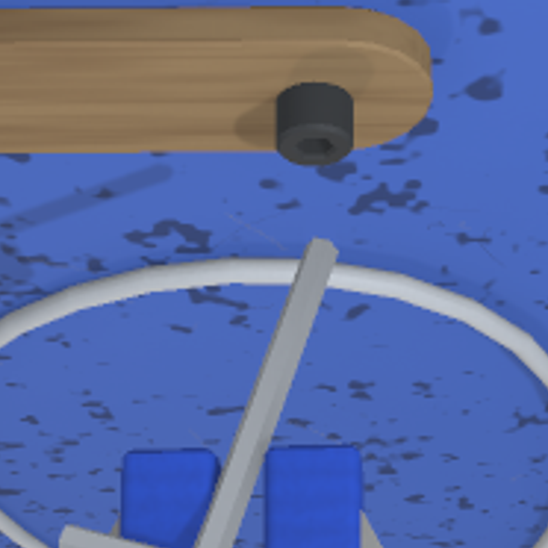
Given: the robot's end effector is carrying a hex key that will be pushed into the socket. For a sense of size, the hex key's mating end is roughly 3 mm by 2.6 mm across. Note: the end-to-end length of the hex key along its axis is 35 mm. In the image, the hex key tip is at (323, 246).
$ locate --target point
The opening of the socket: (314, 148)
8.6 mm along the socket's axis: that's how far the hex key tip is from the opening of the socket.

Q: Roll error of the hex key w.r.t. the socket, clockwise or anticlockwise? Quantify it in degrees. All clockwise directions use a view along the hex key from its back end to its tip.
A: Hard to tell from this view: somewhere between 13° clockwise and 26° anticlockwise. I'd look again from closer, or from another side.

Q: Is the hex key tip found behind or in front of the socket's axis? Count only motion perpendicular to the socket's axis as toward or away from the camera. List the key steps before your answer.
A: Tip at (323, 246), socket at (314, 148)
Gap along the axis ≈ 8.6 mm
Pushed straight in, it lands at (322, 162)
Its miss has a component of 13.4 px away from the viewer
Scale that way ≈ 5.62 px/mm
Offset = 13.4 / 5.62 = 2.4 mm
So: Behind

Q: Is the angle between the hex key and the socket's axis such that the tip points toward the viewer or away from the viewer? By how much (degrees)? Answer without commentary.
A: 10° away

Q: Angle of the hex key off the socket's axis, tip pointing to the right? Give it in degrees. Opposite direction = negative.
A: 17

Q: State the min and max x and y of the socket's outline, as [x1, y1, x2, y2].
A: [296, 140, 332, 157]

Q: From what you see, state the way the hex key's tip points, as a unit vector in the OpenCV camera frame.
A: [0.30, -0.85, 0.43]

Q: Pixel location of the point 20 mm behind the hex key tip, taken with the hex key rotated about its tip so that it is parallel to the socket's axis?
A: (325, 457)
